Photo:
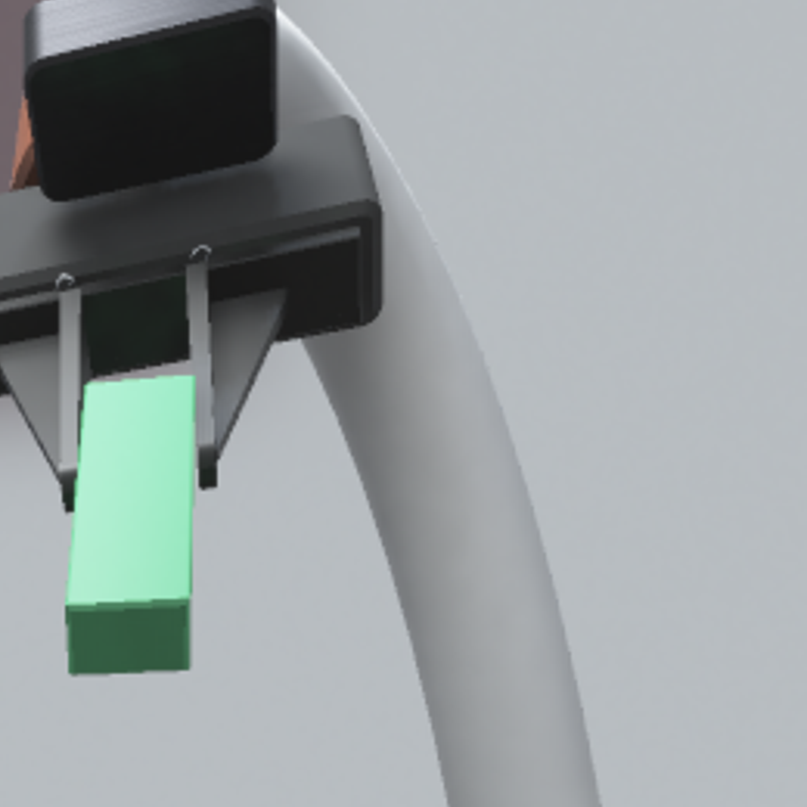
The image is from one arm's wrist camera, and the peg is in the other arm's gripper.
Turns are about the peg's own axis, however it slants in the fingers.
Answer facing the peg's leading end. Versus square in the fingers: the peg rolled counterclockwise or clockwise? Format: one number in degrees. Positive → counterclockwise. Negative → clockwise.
-5
